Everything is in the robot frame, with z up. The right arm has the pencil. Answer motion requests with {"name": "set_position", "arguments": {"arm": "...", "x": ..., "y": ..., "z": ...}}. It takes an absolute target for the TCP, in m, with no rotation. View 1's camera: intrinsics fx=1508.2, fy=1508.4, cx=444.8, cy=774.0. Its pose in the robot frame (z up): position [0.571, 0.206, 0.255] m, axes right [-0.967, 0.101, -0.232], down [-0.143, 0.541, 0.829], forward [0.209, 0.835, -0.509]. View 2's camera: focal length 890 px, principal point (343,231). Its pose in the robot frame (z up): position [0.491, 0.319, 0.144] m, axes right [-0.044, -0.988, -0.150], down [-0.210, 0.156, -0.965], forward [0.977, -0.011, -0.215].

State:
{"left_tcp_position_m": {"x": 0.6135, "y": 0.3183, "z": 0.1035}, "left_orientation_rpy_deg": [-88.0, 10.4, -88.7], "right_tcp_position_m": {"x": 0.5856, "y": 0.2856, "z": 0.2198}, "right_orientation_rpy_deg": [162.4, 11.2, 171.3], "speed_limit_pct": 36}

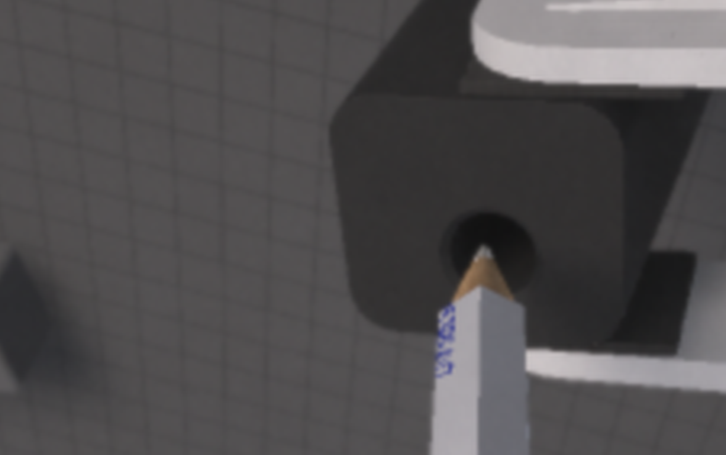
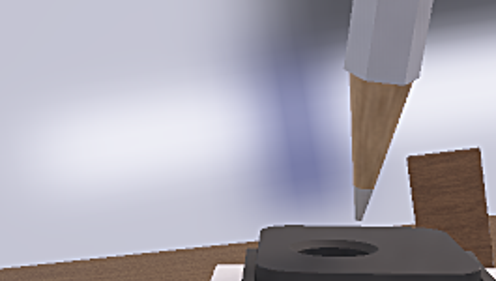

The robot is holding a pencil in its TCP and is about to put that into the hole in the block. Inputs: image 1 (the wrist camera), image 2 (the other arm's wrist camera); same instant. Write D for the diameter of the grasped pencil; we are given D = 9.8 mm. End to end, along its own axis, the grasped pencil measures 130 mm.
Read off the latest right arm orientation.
[162.4, 11.2, 171.3]
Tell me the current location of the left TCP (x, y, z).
{"x": 0.6135, "y": 0.3183, "z": 0.1035}
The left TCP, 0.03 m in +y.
{"name": "set_position", "arguments": {"arm": "left", "x": 0.6135, "y": 0.3483, "z": 0.1035}}
